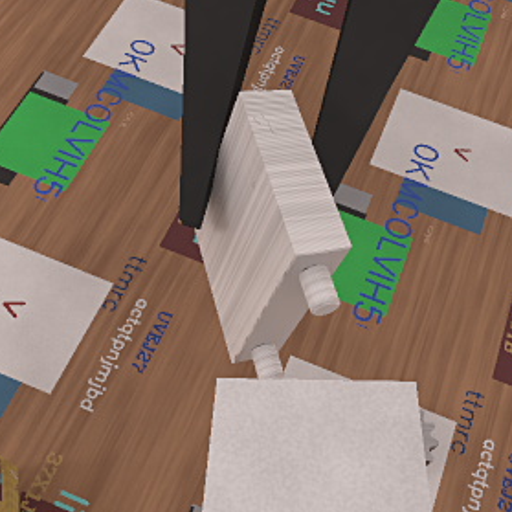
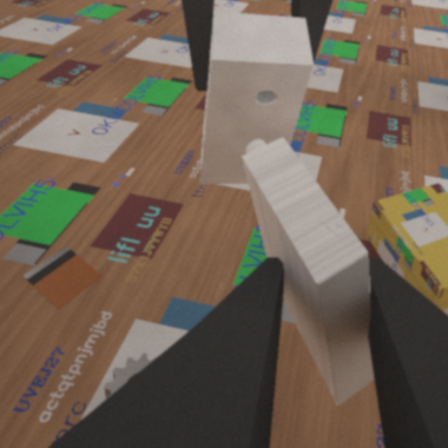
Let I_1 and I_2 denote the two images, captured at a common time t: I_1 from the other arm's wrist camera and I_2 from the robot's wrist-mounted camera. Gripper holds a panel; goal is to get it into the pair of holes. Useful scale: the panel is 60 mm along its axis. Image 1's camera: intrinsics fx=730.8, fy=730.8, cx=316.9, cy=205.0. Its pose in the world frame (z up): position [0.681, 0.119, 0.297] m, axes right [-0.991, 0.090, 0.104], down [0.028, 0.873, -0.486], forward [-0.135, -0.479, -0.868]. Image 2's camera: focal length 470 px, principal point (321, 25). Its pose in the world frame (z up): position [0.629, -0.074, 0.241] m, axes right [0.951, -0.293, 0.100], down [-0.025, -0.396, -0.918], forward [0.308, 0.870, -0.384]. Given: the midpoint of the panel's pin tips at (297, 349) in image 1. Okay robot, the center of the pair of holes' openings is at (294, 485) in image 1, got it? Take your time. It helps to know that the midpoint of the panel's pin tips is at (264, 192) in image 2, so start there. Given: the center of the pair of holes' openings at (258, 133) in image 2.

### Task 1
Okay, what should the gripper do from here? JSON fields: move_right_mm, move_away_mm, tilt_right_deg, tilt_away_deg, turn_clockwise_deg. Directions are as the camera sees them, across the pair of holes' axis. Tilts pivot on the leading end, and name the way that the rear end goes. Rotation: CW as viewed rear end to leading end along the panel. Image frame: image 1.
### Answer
{"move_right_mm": -0.1, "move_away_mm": 8.1, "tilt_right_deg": 18, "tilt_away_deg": 17, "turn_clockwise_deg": 14}

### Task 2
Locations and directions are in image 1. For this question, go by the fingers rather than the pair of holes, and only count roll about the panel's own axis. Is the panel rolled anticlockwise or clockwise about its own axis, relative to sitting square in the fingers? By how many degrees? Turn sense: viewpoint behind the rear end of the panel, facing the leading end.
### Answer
Anticlockwise, 8 deg
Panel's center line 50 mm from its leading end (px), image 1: (245, 190)
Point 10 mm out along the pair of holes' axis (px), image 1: (294, 445)
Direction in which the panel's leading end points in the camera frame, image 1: [0.31, 0.83, -0.46]
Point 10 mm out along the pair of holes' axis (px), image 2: (259, 152)
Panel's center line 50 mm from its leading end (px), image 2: (333, 307)
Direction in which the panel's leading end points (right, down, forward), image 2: [-0.49, -0.40, 0.77]
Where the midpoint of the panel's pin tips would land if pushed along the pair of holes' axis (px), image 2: (260, 121)
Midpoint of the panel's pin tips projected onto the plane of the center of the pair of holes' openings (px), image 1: (294, 468)

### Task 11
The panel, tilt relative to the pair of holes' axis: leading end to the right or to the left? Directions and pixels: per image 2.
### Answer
Left

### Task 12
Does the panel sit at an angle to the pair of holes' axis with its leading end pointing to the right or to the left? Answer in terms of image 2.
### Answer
Left
